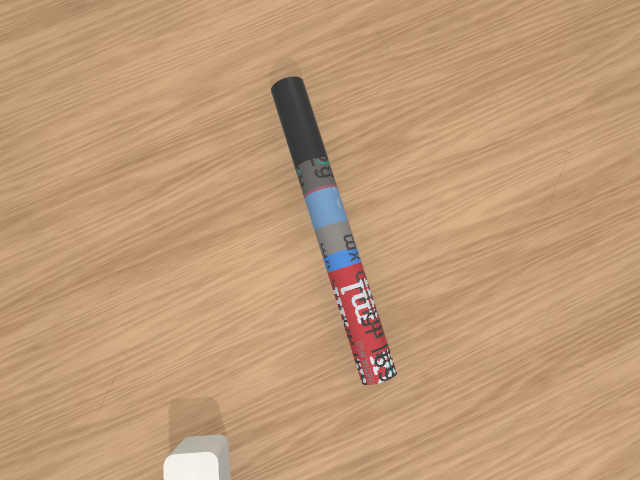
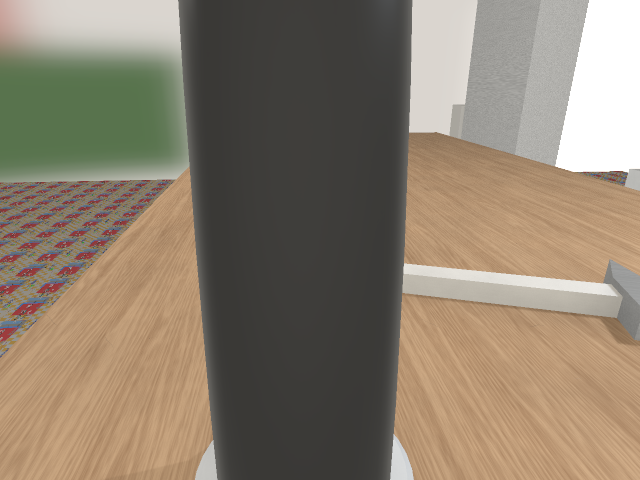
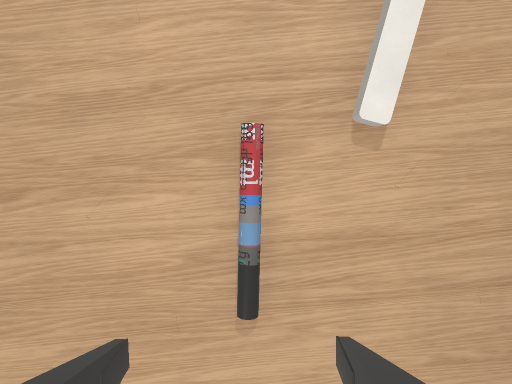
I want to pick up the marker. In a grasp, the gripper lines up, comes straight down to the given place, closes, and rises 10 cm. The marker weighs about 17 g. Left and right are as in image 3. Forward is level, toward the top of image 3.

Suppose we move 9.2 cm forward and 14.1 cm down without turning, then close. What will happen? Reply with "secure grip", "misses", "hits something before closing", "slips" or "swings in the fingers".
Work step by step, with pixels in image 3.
Open fingertips: [194, 123] and [295, 122]
Their height above the table: 0.6 cm
Way in: clear.
The fingers overlap it by 1.0 cm from their tips.
Width at the pads: 1.5 cm
Once gripped, the pads press on it head-on.
Weight: about 17 g
Center of mass: [250, 222], 6.9 cm horizontally from the middle of where it's gripped
The pads can hold that.
Answer: secure grip
